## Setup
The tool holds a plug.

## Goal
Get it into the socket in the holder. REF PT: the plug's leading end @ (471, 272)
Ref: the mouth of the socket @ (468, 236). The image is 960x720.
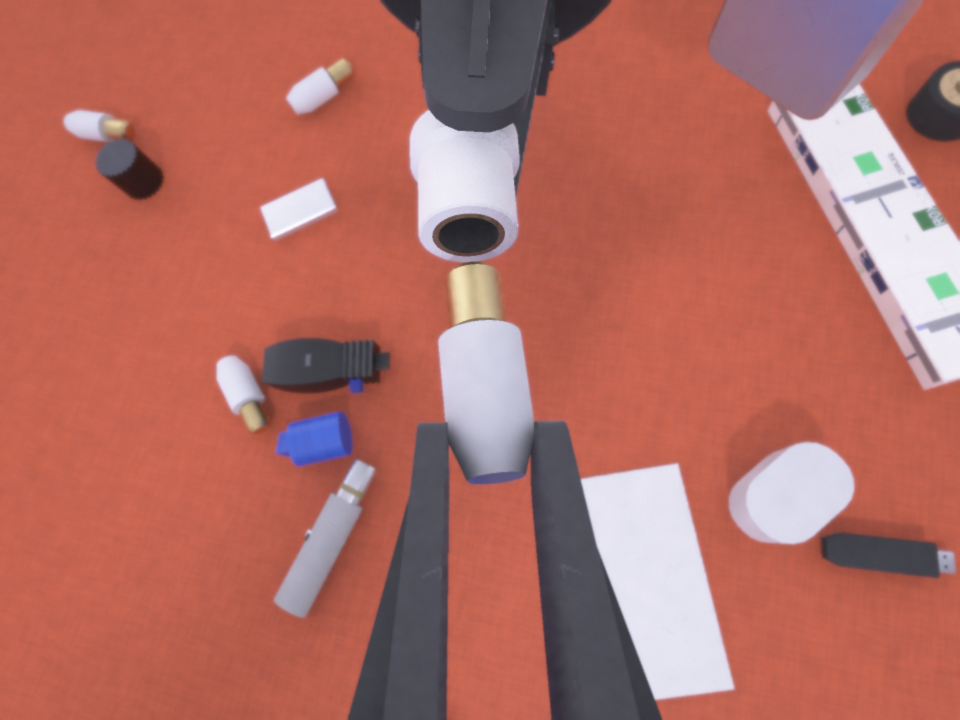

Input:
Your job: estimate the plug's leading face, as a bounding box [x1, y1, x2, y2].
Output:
[452, 261, 491, 282]
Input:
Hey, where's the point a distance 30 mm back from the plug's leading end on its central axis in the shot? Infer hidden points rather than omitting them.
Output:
(489, 423)
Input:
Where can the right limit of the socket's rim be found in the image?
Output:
(498, 234)
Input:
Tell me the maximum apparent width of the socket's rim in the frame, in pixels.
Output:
61 px
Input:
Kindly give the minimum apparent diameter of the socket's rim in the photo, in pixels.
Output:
36 px
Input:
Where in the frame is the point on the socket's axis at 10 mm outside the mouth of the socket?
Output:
(471, 282)
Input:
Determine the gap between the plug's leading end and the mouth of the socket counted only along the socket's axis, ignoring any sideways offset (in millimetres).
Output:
4.9 mm
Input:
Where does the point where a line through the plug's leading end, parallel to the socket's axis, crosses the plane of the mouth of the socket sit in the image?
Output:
(470, 250)
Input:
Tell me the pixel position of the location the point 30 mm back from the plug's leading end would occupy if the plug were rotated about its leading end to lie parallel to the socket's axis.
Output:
(479, 424)
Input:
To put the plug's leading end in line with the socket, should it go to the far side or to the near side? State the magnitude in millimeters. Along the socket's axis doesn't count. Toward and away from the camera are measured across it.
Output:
Near side, 4.8 mm
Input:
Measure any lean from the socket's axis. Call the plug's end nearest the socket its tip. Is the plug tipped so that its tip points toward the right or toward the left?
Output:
Its tip points toward the left.
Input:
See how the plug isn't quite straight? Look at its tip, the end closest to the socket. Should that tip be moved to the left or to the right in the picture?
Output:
Right
